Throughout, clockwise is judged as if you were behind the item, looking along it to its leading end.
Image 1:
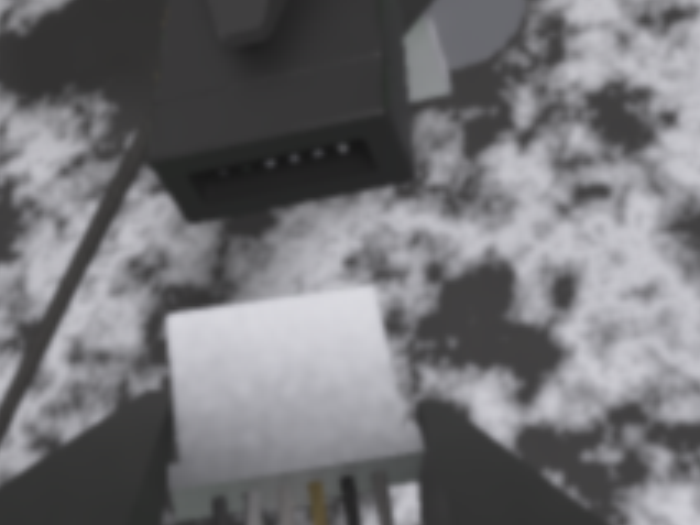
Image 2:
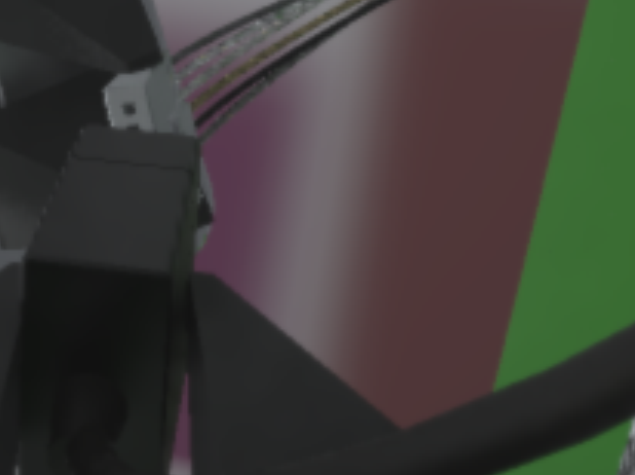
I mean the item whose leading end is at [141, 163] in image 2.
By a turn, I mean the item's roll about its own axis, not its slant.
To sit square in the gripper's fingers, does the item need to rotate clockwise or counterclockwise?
clockwise
